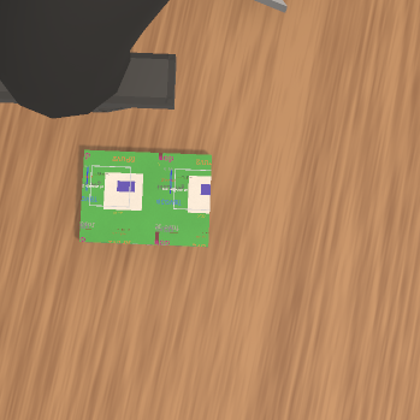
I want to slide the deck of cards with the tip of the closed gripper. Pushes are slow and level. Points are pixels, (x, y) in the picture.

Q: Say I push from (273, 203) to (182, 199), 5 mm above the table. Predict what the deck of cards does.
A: It slides along with almost no turn.
